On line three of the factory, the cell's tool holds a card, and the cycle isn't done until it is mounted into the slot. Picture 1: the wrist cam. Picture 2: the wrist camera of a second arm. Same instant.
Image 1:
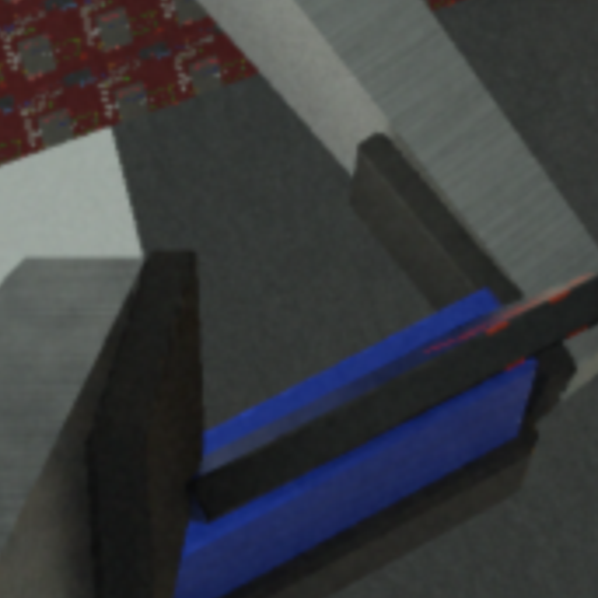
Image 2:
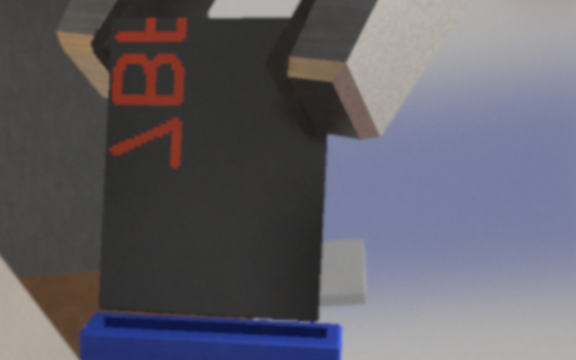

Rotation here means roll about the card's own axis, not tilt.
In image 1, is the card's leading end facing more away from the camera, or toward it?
Away

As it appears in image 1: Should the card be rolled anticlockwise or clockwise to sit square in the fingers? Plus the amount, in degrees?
Clockwise, 27°
